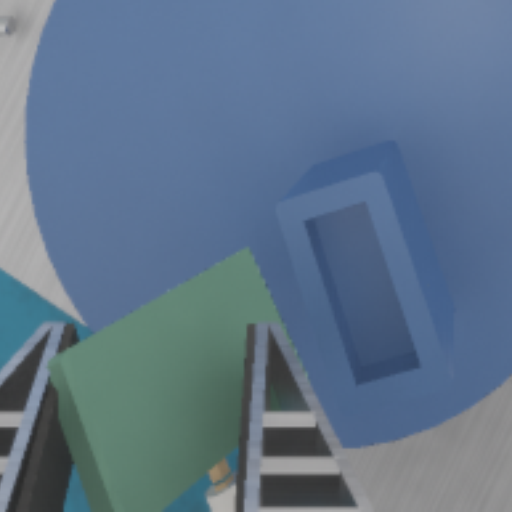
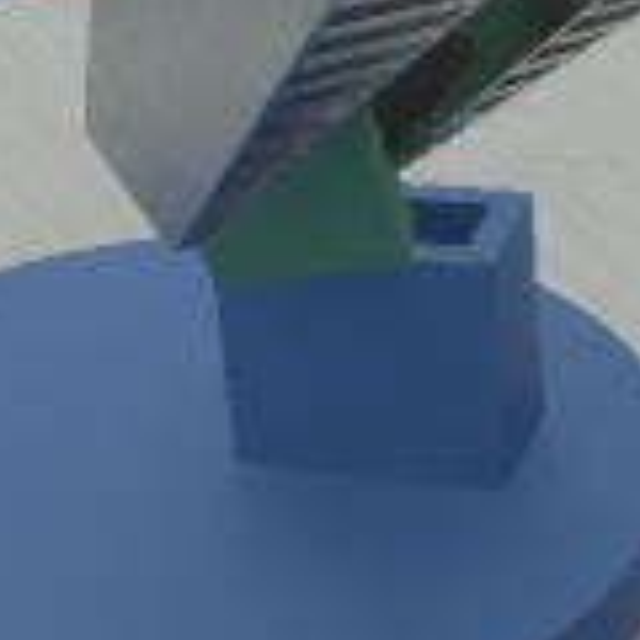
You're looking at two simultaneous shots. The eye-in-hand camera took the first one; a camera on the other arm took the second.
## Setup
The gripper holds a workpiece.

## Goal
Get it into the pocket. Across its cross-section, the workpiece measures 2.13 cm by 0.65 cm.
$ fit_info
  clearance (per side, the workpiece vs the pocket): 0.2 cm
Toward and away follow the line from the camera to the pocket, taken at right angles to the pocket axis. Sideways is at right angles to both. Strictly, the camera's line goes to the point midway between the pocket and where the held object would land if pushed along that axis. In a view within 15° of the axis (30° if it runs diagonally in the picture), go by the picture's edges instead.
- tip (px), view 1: (269, 317)
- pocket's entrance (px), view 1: (360, 292)
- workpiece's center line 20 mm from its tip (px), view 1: (170, 385)
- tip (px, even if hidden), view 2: (316, 254)
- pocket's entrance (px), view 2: (371, 216)
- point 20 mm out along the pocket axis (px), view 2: (358, 50)
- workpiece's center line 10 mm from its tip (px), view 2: (292, 200)
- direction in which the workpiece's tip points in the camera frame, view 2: [0.11, 0.58, 0.81]
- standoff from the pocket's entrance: 2.6 mm
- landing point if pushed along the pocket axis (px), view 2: (319, 275)
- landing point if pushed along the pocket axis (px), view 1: (273, 310)
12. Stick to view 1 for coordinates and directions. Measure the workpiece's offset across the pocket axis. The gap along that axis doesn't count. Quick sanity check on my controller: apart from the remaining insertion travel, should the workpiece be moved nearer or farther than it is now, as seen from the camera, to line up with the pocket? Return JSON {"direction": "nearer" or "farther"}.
{"direction": "nearer"}
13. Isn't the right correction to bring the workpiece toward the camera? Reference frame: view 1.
Yes
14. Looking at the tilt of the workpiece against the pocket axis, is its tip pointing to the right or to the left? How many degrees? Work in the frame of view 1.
20.7° right
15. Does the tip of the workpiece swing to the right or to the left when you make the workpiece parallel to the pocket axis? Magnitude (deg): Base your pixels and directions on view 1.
20.7° left
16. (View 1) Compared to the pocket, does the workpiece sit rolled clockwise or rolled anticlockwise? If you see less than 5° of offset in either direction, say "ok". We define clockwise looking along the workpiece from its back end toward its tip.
anticlockwise
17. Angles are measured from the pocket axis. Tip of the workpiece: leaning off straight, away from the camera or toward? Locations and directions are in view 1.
Toward
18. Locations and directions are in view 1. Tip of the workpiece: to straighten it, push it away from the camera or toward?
Away
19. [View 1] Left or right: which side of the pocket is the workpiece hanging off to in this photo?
left
